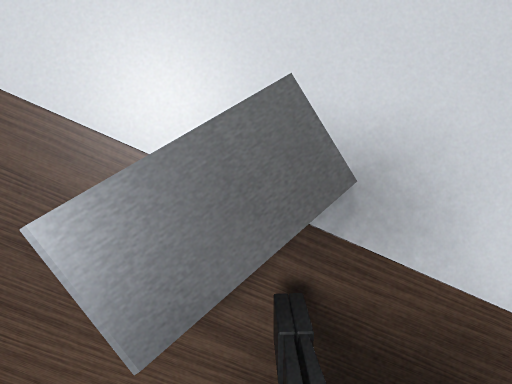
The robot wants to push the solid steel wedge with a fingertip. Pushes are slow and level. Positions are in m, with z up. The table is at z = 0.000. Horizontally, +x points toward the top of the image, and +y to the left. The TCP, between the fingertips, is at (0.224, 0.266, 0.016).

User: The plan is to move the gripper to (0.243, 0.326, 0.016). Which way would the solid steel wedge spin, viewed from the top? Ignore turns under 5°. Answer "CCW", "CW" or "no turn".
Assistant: CW

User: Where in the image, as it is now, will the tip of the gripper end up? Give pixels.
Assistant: (122, 270)

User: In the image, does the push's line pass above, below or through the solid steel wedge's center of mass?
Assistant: Below it
